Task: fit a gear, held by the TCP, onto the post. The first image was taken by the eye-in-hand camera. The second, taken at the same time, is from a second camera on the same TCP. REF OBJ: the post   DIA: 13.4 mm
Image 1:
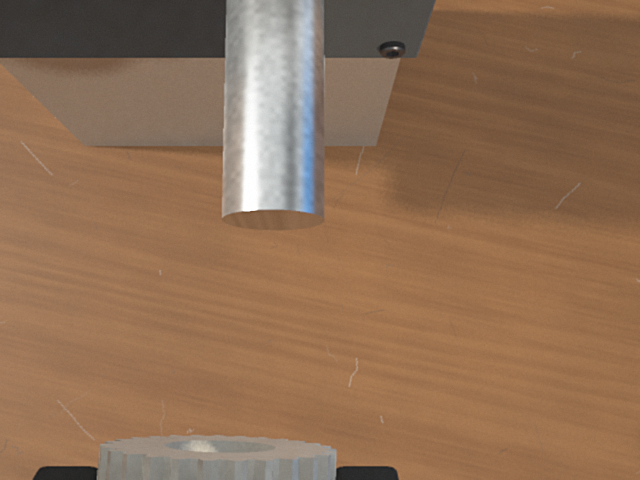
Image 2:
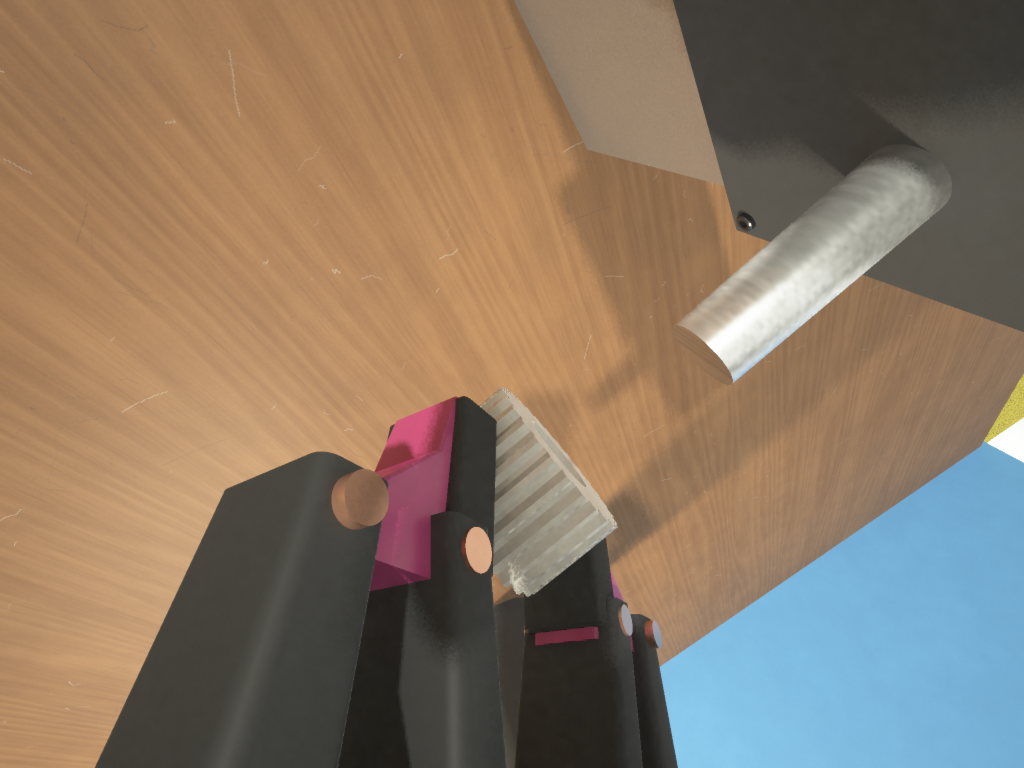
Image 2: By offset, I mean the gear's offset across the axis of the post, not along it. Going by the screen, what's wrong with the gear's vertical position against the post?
It's high
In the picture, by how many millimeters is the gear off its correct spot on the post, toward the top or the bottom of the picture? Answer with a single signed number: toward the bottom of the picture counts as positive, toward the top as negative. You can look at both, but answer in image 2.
-2.9 mm
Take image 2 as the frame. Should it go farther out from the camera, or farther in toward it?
Farther out from the camera, 5.5 mm.
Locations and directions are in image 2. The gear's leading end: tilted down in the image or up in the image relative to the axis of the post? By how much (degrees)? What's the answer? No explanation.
down, 1 degree
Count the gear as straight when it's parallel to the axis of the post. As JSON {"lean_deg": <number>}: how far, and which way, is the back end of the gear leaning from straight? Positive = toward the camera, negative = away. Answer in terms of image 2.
{"lean_deg": 2}
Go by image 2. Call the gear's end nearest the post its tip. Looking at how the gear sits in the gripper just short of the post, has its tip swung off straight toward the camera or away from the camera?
Its tip has swung 2° away from the camera.
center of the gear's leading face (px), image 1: (220, 446)
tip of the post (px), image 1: (273, 220)
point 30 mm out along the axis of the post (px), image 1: (271, 457)
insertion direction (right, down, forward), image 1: [0.00, -0.99, 0.17]
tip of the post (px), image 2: (701, 354)
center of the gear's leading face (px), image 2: (558, 453)
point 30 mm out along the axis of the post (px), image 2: (566, 470)
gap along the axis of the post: 28.5 mm
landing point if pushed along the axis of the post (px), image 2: (695, 335)
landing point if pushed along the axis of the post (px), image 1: (225, 219)
